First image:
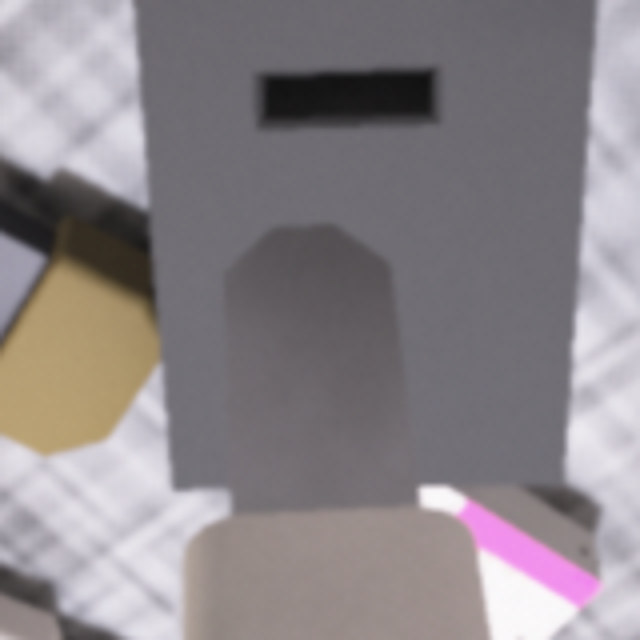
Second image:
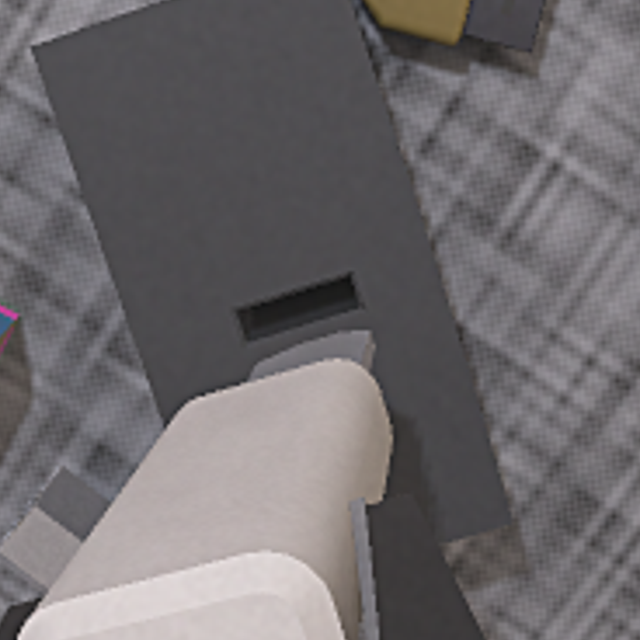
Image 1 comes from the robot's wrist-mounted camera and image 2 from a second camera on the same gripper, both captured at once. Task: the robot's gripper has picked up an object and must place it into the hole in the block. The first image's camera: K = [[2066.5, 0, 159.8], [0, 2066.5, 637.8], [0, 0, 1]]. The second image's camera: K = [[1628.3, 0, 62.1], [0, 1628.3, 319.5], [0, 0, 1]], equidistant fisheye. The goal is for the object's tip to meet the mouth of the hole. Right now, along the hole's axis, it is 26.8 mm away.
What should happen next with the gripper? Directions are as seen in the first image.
Swing the object's back end 3° left and 3° closer to the camera, pivoting on its tip. Shift the object 4.0 mm right. Then slide it straight in.
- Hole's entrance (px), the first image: [347, 98]
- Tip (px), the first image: [303, 230]
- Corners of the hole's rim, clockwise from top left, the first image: [260, 77], [435, 71], [434, 118], [262, 123]
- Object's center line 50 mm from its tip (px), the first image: [331, 588]
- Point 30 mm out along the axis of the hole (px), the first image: [347, 243]
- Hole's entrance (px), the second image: [298, 310]
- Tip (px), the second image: [321, 342]
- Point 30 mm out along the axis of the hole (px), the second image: [291, 359]
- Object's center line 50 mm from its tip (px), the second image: [279, 441]
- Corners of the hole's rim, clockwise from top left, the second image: [235, 312], [350, 276], [361, 308], [246, 344]
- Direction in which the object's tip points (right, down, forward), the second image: [0.24, -0.18, 0.95]
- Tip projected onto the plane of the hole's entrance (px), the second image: [324, 300]
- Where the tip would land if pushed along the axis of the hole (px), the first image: [307, 102]
